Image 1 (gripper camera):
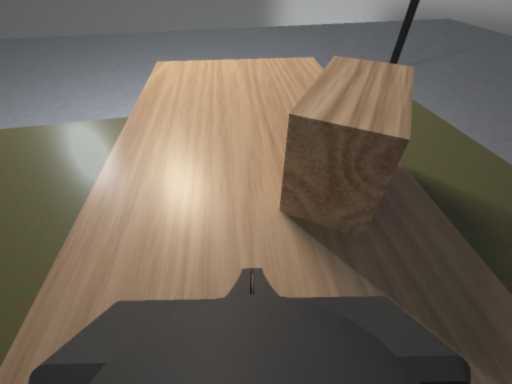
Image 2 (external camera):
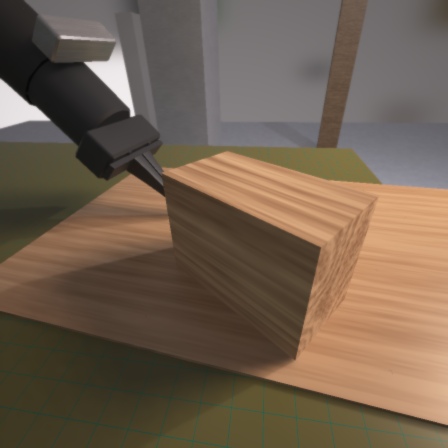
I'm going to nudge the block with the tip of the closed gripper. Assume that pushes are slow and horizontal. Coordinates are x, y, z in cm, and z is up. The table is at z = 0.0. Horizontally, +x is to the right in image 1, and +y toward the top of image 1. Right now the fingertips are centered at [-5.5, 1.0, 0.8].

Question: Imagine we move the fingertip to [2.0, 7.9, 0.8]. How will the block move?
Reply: It slides, and turns counterclockwise by about 15° (seen from above).
